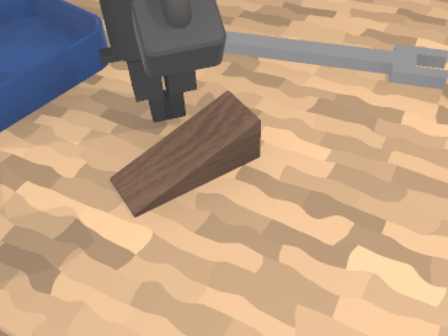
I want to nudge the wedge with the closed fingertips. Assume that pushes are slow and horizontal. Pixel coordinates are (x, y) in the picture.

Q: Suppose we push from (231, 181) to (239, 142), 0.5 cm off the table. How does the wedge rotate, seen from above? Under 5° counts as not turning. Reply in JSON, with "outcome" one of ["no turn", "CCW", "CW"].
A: {"outcome": "CCW"}

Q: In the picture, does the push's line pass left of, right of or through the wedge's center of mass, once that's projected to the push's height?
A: Right of it

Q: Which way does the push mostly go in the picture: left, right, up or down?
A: up
